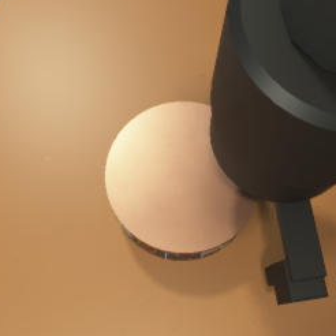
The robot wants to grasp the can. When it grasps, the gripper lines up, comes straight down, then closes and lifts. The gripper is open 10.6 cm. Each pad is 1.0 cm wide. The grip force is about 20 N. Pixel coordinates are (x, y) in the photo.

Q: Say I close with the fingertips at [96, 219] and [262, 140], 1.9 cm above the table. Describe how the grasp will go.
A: It's held firmly, and lifts cleanly.
